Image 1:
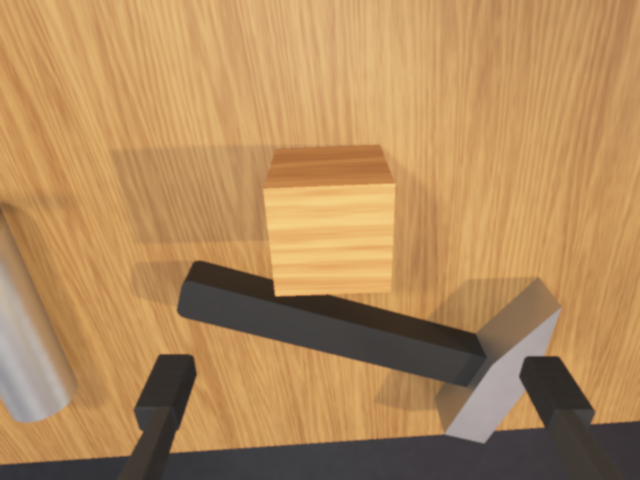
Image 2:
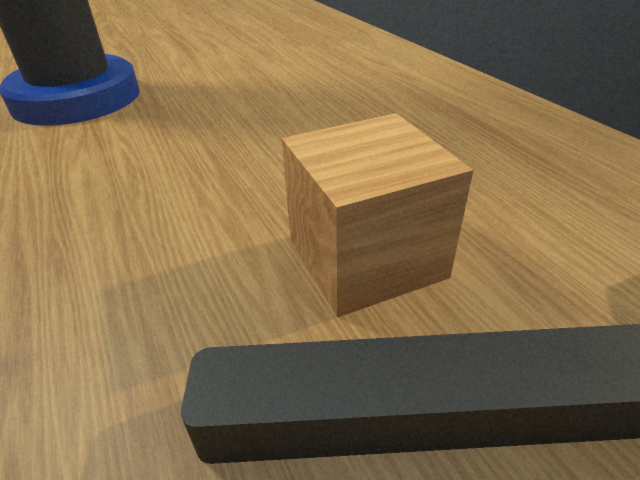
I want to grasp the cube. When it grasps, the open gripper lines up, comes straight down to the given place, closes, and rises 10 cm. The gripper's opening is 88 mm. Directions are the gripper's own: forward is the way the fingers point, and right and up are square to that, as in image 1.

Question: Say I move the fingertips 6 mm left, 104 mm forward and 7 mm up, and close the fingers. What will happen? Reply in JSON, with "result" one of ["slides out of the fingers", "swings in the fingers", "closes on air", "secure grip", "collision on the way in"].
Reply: {"result": "secure grip"}
